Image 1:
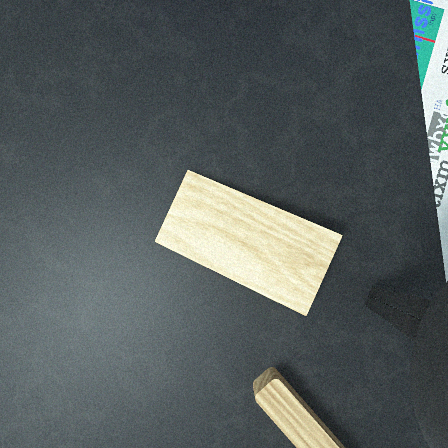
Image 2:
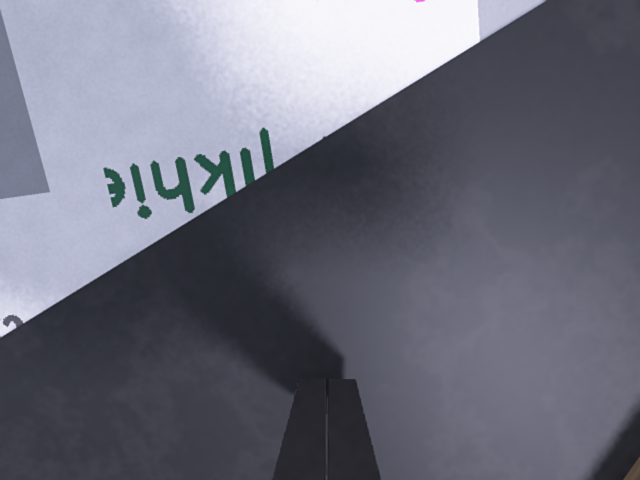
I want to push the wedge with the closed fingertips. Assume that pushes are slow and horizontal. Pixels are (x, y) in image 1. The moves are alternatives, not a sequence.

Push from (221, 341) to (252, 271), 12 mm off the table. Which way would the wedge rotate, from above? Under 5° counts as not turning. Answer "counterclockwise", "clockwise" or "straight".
straight

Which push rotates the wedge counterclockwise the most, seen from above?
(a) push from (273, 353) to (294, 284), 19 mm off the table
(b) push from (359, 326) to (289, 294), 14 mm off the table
(a)

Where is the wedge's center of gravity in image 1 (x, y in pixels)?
(261, 247)

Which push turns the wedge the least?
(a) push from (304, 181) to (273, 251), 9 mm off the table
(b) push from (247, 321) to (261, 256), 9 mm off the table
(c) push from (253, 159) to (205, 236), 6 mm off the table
(b)

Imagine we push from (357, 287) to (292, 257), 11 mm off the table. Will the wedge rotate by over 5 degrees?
No.

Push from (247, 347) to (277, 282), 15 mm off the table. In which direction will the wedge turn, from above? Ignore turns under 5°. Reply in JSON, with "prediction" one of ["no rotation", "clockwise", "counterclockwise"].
{"prediction": "counterclockwise"}

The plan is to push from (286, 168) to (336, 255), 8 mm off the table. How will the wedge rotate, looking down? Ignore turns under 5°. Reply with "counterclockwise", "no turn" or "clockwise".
clockwise

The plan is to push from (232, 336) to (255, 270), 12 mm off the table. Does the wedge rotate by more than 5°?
No

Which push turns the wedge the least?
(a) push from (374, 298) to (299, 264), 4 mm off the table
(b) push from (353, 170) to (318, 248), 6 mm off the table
(a)

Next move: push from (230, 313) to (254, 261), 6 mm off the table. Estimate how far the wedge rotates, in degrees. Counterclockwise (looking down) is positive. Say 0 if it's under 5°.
0
